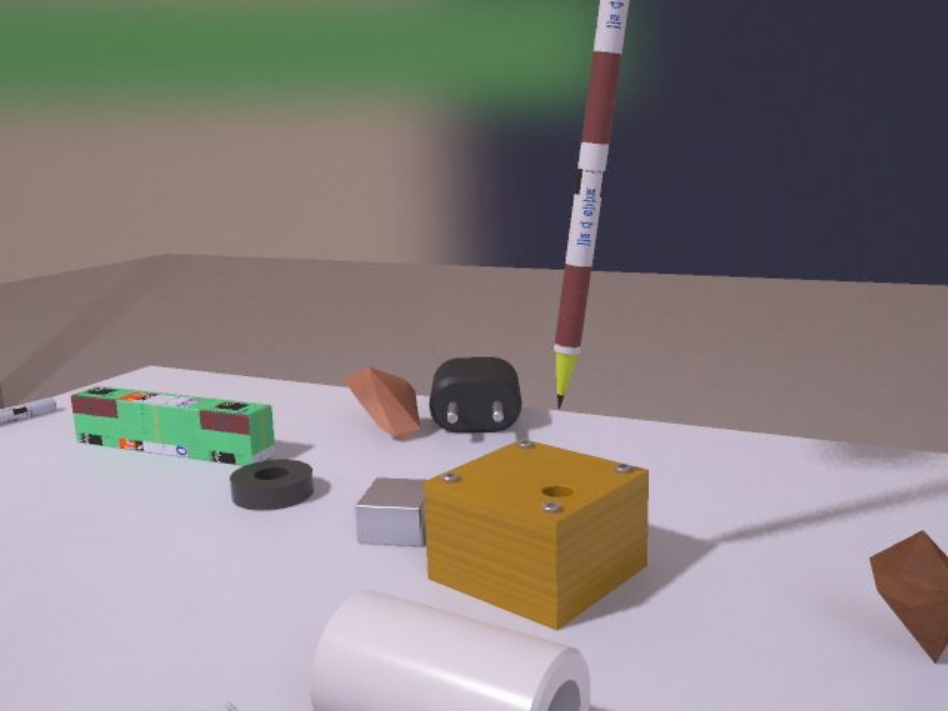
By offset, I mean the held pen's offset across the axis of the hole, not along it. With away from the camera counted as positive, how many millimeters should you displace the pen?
-4 mm
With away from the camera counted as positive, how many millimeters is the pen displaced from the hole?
4 mm
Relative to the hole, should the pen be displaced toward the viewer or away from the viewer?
Toward the viewer
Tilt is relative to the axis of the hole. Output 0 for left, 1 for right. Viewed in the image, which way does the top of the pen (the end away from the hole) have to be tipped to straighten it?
0
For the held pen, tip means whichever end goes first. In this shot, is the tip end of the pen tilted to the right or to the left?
It's tilted to the left.
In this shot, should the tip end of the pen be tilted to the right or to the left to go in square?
It should be tilted to the right.
